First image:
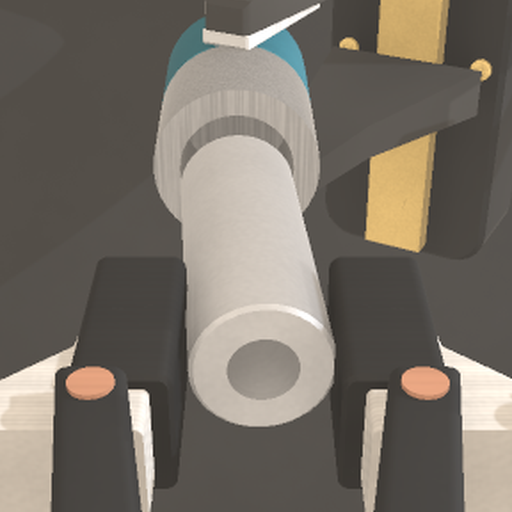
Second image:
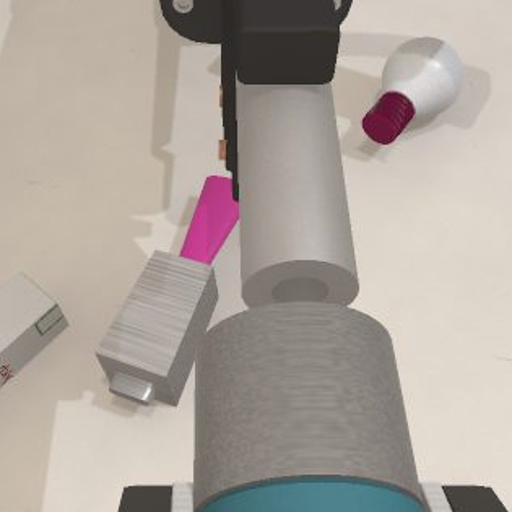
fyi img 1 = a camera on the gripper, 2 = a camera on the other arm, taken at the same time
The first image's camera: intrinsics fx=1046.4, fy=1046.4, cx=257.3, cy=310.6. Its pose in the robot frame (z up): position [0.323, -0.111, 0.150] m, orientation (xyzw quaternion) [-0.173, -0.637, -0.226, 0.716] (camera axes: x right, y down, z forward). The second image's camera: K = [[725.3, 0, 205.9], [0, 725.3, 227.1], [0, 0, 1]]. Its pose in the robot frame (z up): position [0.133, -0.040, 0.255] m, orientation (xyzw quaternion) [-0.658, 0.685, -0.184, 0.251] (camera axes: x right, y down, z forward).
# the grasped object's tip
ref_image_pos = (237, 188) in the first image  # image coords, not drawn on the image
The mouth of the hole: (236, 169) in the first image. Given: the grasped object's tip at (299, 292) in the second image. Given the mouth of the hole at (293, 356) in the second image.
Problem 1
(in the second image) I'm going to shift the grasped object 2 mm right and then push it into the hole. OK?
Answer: No. That move goes the wrong way. Tilt the grasped object's back end 3° farther from the camera, pivoting on its tip. Shift the grasped object 2 mm left. Then slide it straight in.
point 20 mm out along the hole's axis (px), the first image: (237, 230)
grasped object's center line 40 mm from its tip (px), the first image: (259, 340)
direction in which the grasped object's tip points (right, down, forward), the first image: [-0.08, -0.53, 0.84]
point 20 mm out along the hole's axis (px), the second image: (282, 238)
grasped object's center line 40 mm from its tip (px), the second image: (283, 94)
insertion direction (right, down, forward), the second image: [0.00, 0.77, -0.64]
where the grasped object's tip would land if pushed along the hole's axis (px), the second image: (306, 356)
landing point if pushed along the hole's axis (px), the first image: (237, 158)
